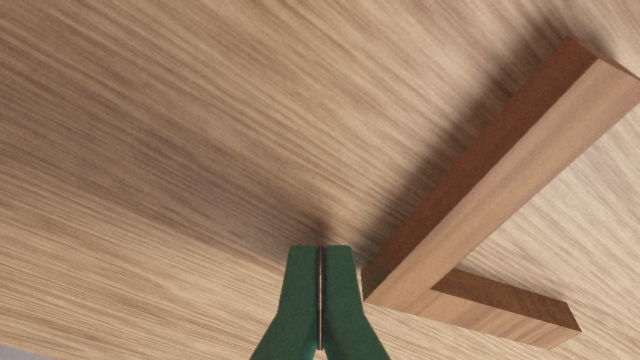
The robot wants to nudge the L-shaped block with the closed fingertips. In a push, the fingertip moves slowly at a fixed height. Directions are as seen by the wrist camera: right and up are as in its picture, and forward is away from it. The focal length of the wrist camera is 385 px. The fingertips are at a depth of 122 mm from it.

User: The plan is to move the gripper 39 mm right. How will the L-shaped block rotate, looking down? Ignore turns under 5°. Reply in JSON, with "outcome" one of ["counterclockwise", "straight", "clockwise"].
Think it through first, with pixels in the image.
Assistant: The push goes from [320, 268] to [445, 269].
In the image, it goes mostly right.
The center of mass is at [477, 255].
The push's line passes below the center of mass.
Pushing right, below the center of mass, turns it counterclockwise.
Answer: {"outcome": "counterclockwise"}
